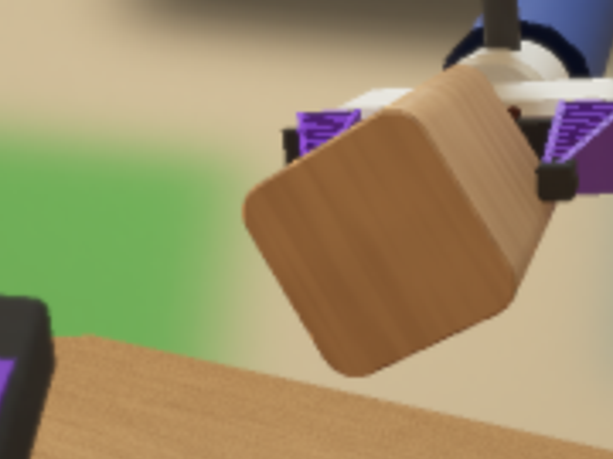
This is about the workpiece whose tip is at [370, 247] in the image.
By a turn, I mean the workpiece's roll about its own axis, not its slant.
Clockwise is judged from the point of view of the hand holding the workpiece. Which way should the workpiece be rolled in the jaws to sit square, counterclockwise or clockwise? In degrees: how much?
Counterclockwise, 28°

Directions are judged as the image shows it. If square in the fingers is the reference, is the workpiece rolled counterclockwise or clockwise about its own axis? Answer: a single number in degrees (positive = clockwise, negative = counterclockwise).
-28
